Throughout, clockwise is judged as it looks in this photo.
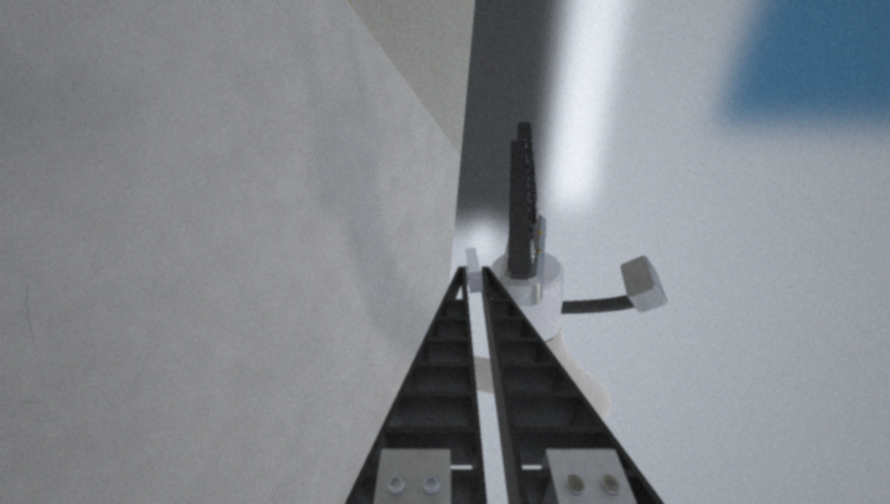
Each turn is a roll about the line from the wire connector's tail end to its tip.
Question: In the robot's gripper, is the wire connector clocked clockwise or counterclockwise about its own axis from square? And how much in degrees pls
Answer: 7 degrees counterclockwise
